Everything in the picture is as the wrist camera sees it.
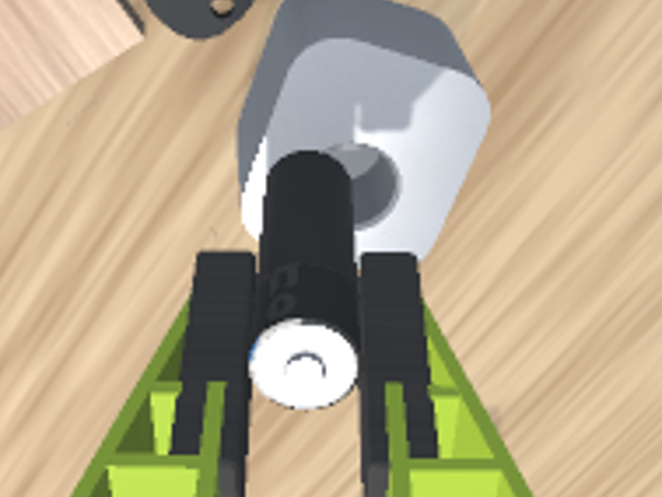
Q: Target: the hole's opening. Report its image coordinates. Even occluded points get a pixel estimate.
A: (350, 188)
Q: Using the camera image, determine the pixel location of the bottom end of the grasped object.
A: (308, 188)
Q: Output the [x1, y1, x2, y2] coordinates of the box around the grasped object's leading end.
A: [264, 149, 351, 226]
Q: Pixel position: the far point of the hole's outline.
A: (358, 226)
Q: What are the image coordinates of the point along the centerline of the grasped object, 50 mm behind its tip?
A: (305, 367)
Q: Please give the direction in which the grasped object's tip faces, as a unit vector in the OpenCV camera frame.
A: [-0.01, -0.55, 0.83]
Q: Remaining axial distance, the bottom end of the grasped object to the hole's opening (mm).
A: 2.5 mm
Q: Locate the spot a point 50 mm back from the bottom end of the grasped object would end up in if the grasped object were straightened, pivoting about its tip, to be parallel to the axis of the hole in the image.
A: (341, 377)
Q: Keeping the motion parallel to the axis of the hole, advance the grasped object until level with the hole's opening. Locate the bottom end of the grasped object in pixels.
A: (306, 181)
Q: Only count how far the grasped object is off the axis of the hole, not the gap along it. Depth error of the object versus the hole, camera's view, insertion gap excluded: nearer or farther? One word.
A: nearer
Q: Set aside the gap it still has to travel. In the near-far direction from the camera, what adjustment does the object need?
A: Move it farther from the camera.
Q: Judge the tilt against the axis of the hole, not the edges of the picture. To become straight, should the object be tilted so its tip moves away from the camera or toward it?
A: It should be tilted so its tip moves toward the camera.
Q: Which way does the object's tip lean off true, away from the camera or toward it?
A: Away
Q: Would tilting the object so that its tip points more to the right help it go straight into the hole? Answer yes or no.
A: no
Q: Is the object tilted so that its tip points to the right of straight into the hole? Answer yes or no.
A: yes
